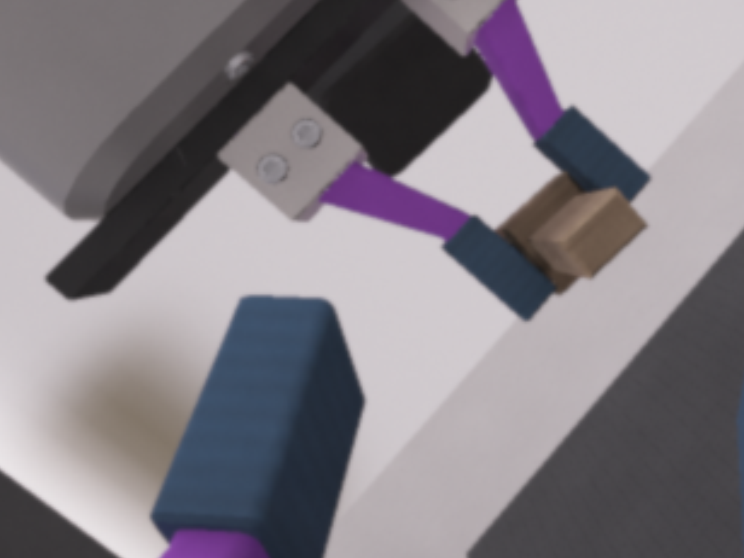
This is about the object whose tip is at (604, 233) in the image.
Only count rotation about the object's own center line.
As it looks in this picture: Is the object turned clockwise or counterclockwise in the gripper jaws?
Clockwise
